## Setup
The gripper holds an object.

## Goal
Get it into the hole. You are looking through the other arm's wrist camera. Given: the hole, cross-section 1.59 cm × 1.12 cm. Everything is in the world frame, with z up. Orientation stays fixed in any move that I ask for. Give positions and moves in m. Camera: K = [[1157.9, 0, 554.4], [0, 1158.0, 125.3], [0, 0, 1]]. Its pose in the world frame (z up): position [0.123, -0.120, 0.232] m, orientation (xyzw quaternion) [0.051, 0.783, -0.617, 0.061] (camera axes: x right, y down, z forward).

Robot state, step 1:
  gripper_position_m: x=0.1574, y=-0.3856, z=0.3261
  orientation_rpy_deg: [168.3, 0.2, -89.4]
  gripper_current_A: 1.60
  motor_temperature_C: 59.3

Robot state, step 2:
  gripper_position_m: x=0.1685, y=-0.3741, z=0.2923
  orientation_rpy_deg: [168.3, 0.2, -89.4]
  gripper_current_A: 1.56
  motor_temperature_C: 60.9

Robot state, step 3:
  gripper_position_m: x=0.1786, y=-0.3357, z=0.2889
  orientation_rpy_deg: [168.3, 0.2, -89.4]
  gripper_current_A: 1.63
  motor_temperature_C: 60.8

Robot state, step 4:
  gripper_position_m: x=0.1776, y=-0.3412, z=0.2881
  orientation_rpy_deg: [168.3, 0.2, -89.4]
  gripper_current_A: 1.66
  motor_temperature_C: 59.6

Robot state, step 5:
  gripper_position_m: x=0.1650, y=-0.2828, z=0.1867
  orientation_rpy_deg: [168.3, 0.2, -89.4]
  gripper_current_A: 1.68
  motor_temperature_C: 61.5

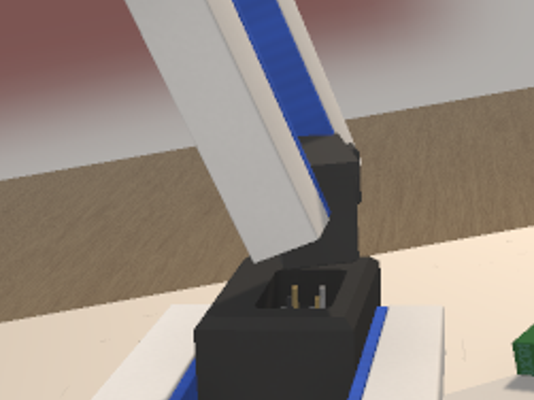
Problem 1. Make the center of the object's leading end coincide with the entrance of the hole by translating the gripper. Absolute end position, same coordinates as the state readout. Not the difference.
x=0.1682, y=-0.2839, z=0.1806
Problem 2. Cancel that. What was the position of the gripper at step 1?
x=0.1574, y=-0.3856, z=0.3261
